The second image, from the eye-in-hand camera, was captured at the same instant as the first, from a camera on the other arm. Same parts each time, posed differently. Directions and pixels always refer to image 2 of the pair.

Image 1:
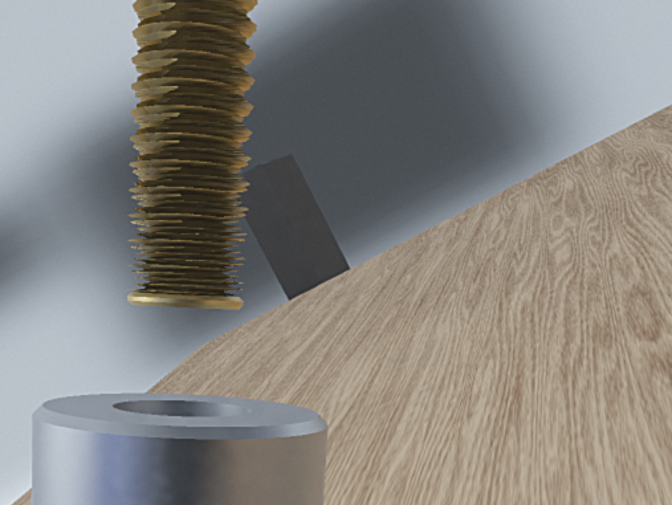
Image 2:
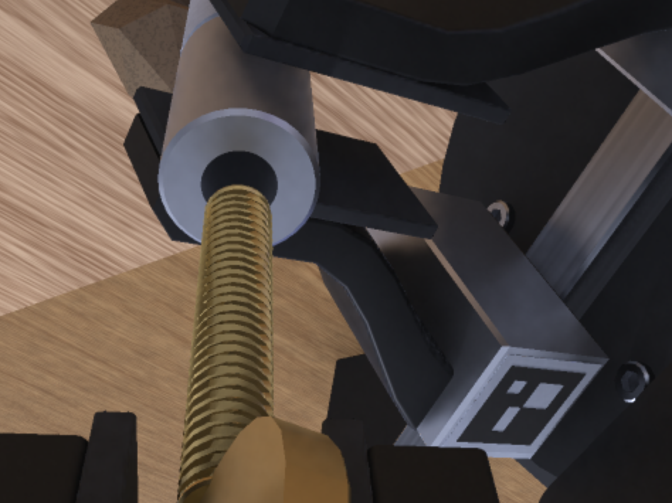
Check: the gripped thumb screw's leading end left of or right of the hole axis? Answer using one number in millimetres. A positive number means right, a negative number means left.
0.0

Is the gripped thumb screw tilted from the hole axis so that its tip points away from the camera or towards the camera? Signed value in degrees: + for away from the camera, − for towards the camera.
0.0

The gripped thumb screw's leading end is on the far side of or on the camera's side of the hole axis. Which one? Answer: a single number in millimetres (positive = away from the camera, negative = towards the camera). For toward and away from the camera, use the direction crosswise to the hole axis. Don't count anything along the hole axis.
0.0
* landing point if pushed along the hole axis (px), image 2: (239, 185)
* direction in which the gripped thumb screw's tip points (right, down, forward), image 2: [-0.03, -0.54, 0.84]

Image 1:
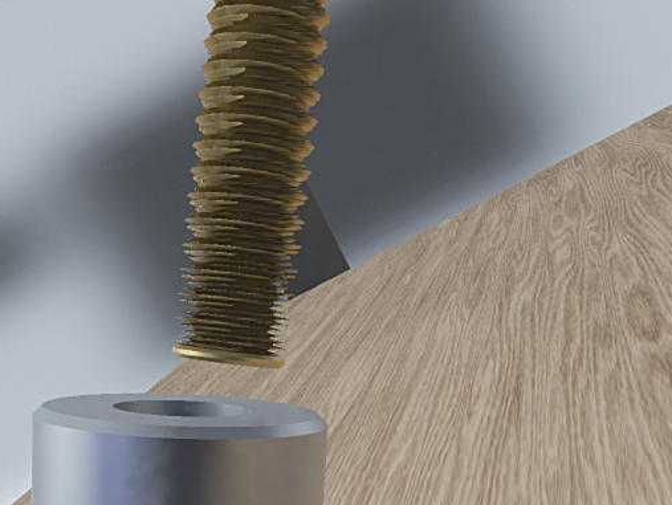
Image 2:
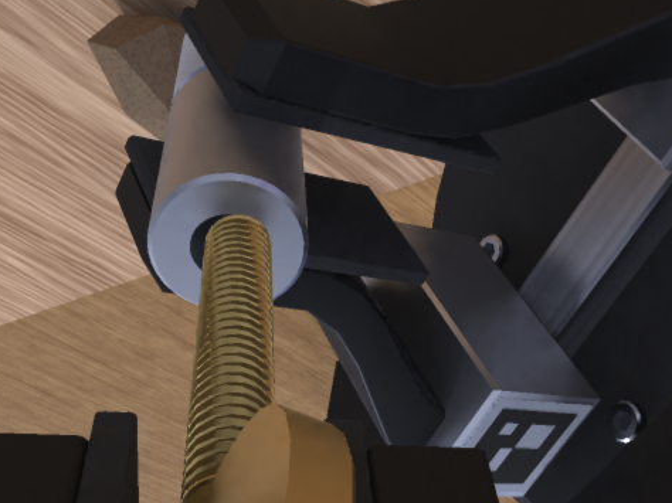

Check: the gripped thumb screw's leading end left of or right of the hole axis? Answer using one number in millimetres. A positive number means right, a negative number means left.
+0.8

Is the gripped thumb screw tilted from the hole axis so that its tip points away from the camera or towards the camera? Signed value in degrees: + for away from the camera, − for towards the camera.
+4.7

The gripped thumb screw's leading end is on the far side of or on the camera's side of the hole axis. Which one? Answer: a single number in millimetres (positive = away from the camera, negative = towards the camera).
-1.7
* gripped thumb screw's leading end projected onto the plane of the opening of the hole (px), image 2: (239, 228)
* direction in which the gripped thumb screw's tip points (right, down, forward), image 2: [-0.03, -0.47, 0.88]

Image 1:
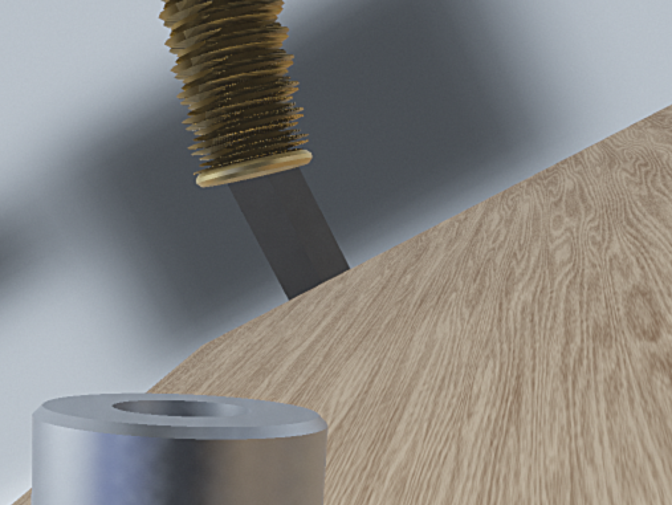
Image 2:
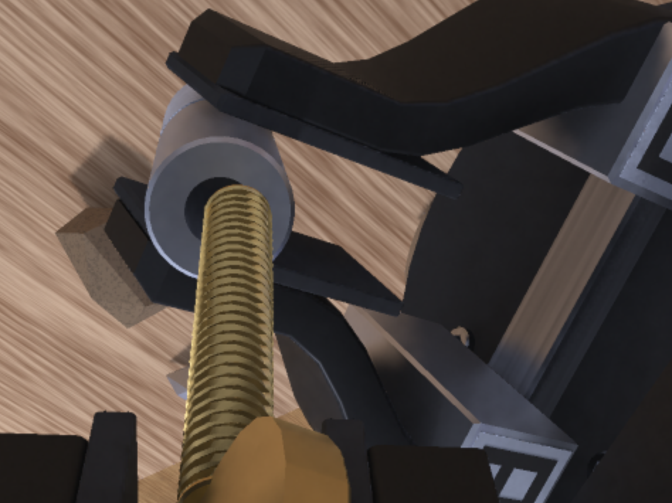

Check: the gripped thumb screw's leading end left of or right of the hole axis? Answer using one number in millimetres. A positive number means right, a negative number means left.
+1.2

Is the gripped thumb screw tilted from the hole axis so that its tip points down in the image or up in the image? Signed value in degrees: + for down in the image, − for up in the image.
-15.2

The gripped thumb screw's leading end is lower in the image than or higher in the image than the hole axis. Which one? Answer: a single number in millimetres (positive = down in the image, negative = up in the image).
-2.4
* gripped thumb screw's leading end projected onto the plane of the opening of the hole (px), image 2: (234, 183)
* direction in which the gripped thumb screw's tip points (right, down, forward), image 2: [-0.03, -0.54, 0.84]

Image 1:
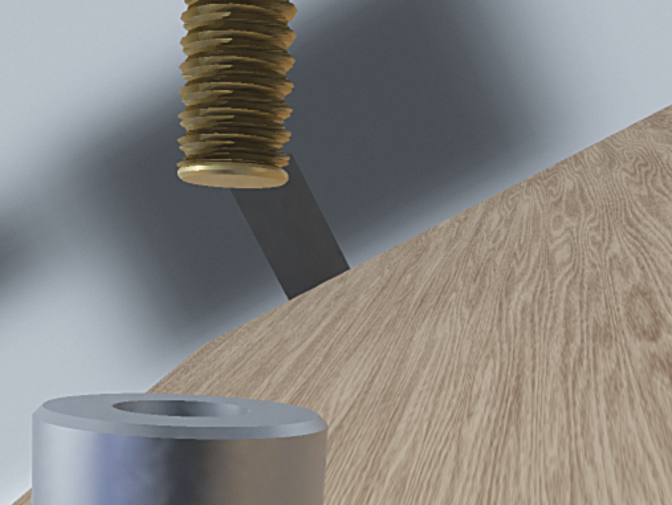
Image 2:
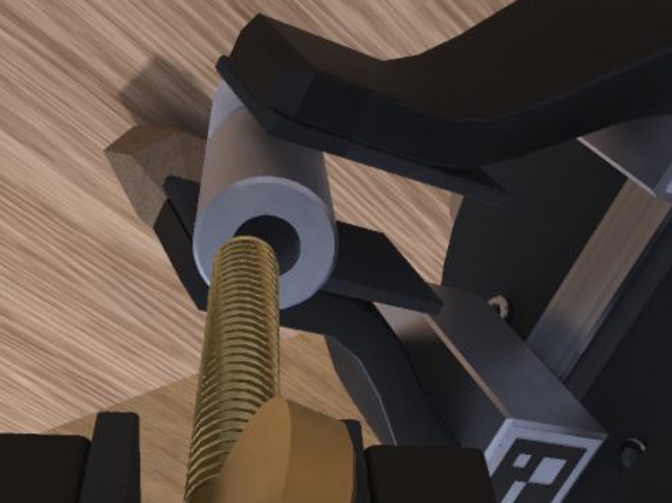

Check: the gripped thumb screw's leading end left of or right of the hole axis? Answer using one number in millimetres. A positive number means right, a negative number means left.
-1.6

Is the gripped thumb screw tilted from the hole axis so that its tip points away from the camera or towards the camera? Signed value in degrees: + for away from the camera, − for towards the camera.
0.0

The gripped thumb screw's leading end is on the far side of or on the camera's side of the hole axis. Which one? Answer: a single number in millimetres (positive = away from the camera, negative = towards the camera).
-2.8
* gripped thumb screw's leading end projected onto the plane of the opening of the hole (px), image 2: (246, 216)
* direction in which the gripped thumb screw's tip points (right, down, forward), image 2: [-0.02, -0.41, 0.91]
